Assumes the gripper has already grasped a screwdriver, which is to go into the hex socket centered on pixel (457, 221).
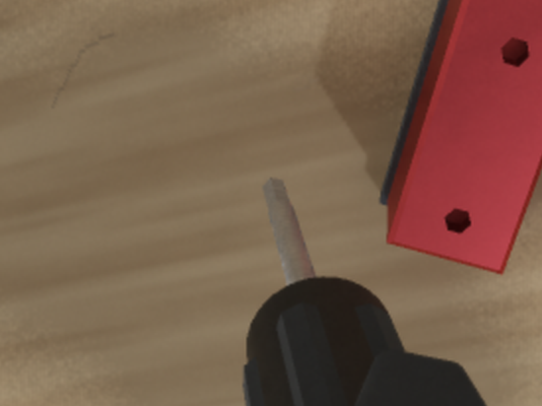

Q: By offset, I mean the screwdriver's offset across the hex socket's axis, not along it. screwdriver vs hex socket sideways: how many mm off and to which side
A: 28.4 mm, left

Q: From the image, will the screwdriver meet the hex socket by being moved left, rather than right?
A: No

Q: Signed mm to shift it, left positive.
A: -28.4 mm

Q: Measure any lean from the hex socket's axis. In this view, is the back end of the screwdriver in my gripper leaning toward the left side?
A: No

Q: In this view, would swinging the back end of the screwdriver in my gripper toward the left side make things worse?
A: No

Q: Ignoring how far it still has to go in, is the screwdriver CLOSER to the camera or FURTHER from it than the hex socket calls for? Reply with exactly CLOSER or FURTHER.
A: CLOSER
